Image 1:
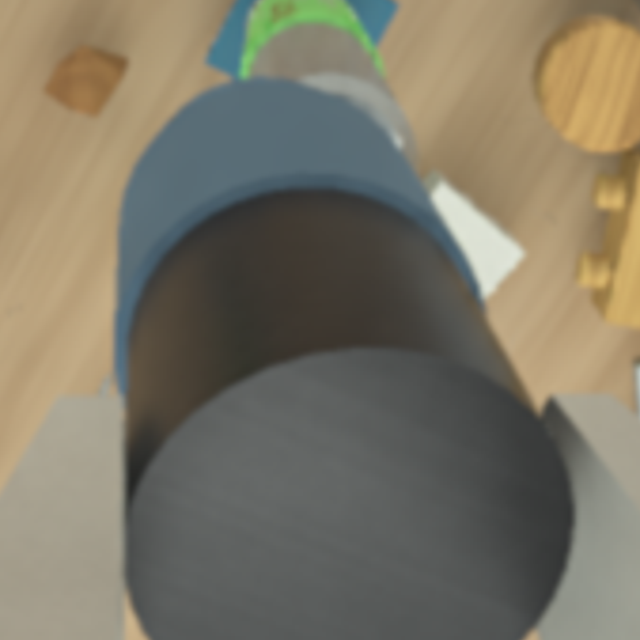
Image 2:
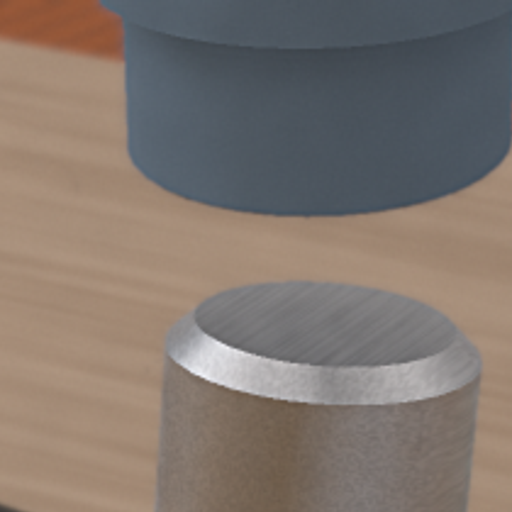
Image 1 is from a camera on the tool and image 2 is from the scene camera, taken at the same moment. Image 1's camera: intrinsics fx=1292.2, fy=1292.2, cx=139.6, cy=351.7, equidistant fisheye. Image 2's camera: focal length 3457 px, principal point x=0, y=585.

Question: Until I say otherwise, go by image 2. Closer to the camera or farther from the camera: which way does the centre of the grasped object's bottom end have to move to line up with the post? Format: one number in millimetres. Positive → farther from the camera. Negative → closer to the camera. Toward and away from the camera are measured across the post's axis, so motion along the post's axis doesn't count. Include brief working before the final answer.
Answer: Image 2: leading end at x=318, y=144, post at x=325, y=322
Image 1: leading end at x=260, y=191, post at x=329, y=166
Let g be the gap along the axis, d the offset away from image 2's camera, and s the offset to the right in image 2
s ≈ -1.5 mm
In image 2 it looks 12.7 mm out along the axis: 0.95 g + 0.32 d = 12.7
In image 1 it looks -8.4 mm across the axis (right is positive): -0.95 d + 0.31 s = -8.4
Solving: g = 10.6 mm, d = 8.4 mm
Answer: -8.4

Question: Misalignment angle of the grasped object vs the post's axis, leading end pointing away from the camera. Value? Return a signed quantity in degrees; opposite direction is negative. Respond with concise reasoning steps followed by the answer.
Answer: If it were straight, the grasped object would be seen about 74° from end-on
It's seen about 68° from end-on
Its tail end leans 74 - 68 = 6° closer to the camera, so its leading end points farther from the camera
Answer: 6

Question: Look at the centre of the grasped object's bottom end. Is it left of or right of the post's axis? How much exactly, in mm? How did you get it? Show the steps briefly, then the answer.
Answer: Leading end at x=318, y=144, post at x=325, y=322
Gap along the axis ≈ 10.6 mm
Pushed straight on, it lands at x=307, y=284
Its miss has a component of 20.4 px left
Scale that way ≈ 13.95 px/mm
Offset = 20.4 / 13.95 = 1.5 mm
Answer: left, 1.5 mm
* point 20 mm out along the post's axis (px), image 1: x=337, y=206
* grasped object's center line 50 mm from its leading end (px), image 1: x=313, y=393
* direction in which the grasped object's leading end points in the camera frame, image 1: [0.00, -0.44, 0.90]
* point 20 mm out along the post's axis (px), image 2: x=347, y=46
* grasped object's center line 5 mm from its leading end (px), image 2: x=318, y=78
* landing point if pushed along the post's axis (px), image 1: x=261, y=170

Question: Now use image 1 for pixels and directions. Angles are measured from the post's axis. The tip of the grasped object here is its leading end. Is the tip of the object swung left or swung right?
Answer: It's swung left.

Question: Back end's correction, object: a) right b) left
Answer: b
